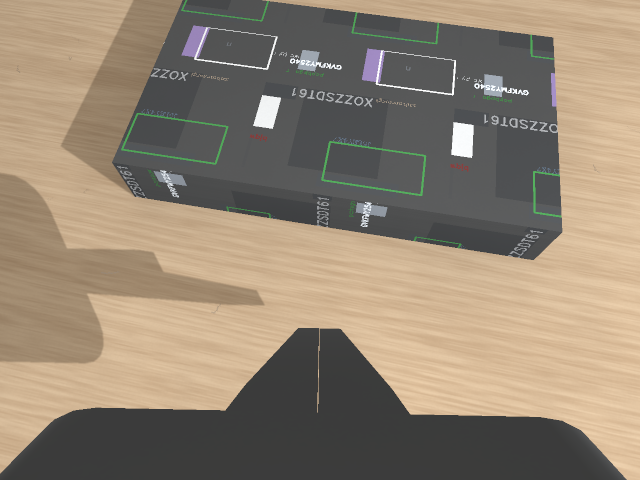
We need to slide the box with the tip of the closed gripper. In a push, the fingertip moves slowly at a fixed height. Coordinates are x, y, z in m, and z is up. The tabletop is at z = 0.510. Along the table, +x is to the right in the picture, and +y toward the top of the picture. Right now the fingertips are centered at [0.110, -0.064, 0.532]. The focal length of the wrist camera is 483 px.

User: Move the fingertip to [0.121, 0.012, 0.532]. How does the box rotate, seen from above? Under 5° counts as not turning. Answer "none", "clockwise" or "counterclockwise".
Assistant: none
